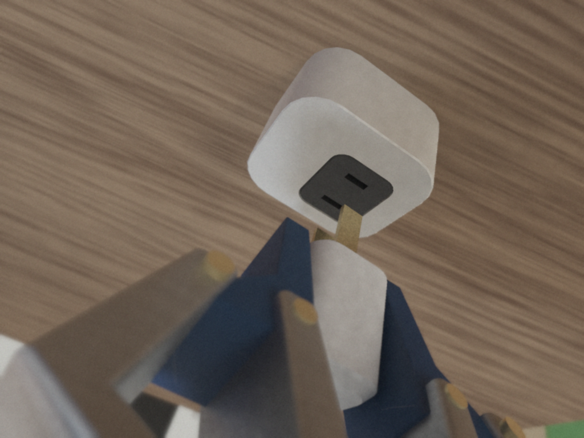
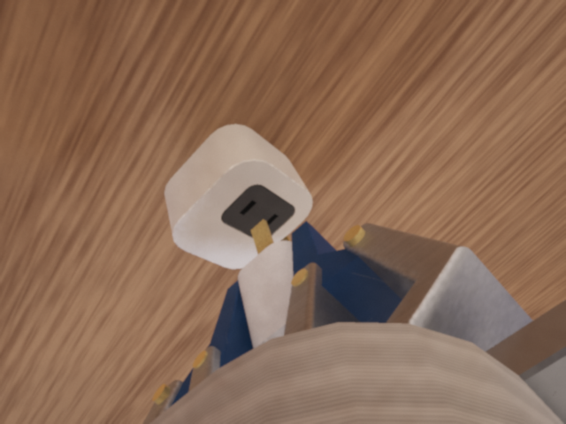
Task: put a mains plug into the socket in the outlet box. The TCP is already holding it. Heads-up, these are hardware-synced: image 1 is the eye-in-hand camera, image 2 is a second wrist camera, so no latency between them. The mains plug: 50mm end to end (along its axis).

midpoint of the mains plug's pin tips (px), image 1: (337, 222)
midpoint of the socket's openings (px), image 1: (343, 192)
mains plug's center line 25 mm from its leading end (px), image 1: (322, 293)
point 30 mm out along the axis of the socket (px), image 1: (319, 275)
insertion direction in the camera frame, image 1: [0.28, -0.75, 0.60]
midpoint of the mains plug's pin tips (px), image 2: (270, 233)
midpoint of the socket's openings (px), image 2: (259, 214)
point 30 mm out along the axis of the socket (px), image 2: (285, 273)
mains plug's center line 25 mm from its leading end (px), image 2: (288, 284)
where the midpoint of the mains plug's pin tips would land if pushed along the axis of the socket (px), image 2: (260, 212)
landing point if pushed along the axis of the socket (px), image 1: (346, 193)

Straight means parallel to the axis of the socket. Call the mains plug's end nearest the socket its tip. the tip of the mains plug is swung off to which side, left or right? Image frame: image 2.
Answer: right

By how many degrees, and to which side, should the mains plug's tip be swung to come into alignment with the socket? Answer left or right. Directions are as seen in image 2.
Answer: 3 degrees, left

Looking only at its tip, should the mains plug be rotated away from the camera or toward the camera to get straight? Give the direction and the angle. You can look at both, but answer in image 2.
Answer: Toward the camera, 6°

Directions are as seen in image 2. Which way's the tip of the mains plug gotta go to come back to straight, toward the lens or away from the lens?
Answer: Toward

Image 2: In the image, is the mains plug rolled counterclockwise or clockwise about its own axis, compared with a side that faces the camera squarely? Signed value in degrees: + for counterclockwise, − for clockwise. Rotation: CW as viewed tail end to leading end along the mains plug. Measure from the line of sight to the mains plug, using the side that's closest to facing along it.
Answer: 28
